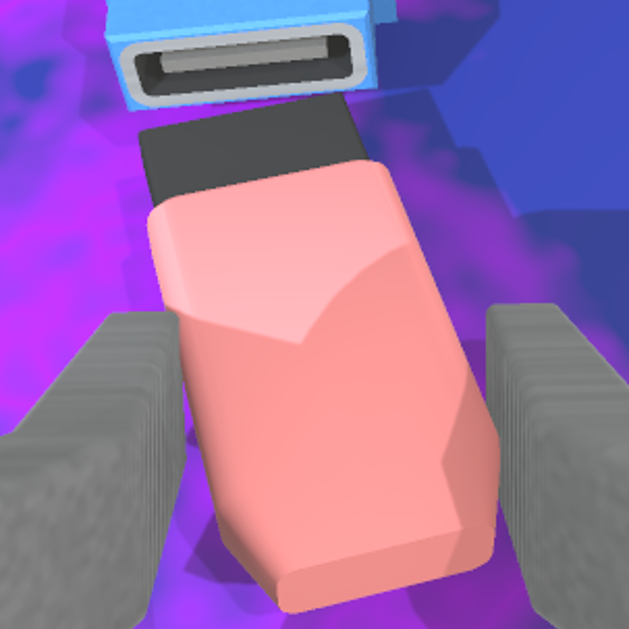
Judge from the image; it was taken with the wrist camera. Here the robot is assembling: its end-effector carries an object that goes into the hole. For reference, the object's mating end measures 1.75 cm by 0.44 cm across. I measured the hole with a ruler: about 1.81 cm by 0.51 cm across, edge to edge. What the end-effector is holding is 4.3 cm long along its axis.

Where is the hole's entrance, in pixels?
(244, 65)
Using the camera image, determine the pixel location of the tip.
(242, 128)
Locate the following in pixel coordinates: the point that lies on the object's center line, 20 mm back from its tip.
(300, 304)
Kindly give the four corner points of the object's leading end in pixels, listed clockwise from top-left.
(136, 128), (342, 89), (343, 128), (143, 167)
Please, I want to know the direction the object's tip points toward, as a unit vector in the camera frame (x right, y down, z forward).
[-0.25, -0.73, 0.63]
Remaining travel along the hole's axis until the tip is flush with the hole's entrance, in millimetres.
4 mm
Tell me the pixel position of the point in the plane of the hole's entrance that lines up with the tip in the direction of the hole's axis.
(243, 94)
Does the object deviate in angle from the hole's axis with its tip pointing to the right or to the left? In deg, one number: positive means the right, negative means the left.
-14
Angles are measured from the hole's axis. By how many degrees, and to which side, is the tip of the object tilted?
14° to the left
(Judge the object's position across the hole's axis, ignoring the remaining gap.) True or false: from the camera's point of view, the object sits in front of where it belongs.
False
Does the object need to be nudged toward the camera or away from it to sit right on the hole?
Toward it
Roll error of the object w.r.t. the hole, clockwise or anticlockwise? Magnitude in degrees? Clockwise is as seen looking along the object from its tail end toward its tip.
6° clockwise
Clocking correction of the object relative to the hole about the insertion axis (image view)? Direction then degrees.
CCW 6 deg
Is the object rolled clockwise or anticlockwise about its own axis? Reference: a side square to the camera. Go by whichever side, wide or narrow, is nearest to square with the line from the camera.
Clockwise
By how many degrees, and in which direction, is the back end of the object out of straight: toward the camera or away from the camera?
4°, toward the camera
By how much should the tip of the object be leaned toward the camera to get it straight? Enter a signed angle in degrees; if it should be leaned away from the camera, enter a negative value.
4°
